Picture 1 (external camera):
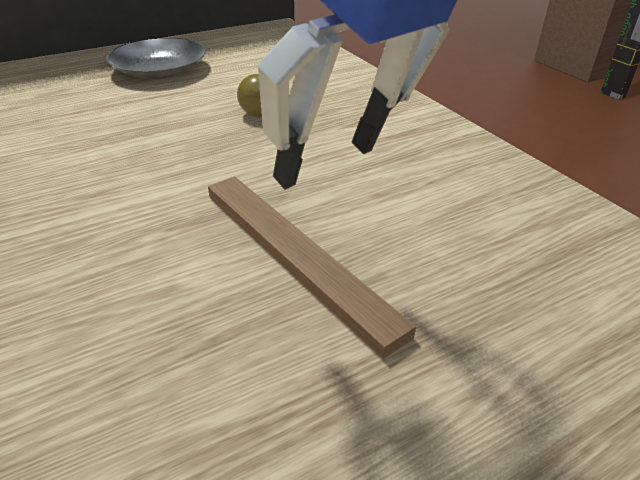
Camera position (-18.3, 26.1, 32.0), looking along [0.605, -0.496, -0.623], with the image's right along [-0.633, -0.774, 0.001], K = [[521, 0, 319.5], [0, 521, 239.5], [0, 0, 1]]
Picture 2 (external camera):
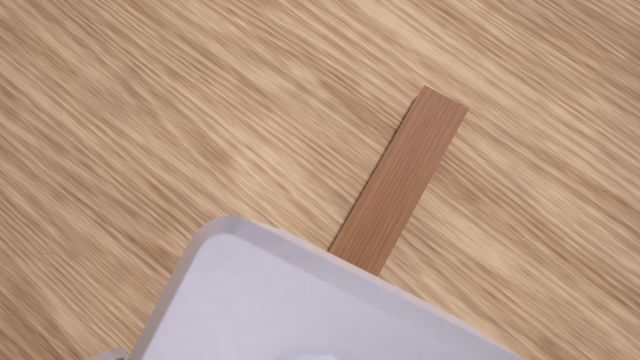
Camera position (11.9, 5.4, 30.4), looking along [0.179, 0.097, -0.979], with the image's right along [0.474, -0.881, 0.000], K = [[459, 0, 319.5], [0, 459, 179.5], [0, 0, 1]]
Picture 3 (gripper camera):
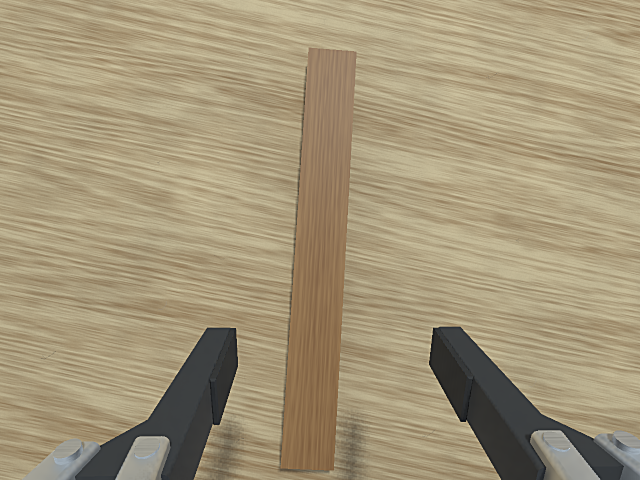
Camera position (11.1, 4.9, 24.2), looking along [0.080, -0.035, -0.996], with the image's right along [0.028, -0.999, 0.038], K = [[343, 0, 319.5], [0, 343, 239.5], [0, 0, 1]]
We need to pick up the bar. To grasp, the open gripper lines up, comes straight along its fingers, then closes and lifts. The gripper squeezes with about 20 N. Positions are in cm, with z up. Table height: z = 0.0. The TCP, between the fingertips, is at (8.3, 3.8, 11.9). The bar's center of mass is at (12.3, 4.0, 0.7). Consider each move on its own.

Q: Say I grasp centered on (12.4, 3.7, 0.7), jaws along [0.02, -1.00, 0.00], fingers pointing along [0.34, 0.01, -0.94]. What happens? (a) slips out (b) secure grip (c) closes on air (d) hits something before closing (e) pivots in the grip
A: b

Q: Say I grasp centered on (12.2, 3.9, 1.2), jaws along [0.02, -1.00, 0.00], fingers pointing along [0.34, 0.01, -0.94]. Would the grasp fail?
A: No

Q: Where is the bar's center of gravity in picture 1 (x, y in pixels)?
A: (295, 250)
